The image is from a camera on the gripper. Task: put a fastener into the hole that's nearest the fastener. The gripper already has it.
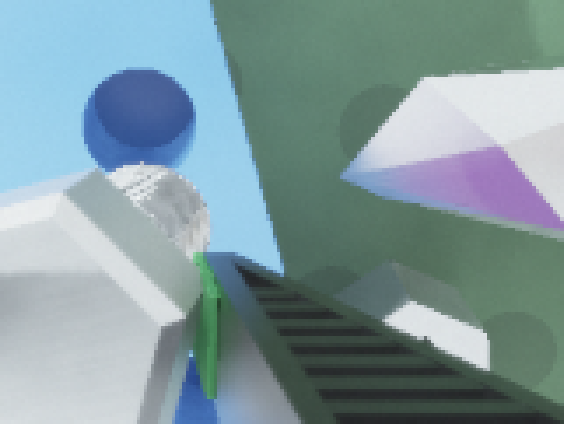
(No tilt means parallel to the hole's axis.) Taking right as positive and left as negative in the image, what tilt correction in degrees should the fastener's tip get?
-10°
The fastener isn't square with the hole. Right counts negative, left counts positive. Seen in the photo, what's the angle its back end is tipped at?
10°
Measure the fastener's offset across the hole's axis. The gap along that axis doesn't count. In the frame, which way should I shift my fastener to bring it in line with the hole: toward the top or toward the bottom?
top
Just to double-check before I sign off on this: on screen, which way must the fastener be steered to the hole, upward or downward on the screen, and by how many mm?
Upward, 7.8 mm
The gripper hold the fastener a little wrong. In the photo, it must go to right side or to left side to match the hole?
Left side
